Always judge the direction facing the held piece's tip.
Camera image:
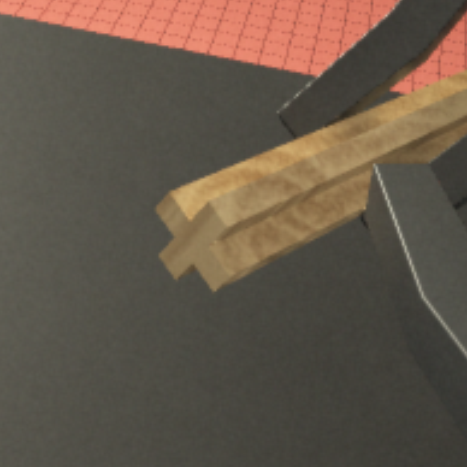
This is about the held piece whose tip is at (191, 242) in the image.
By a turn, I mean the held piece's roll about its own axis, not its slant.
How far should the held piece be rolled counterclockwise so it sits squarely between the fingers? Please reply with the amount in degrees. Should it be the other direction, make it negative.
1.6
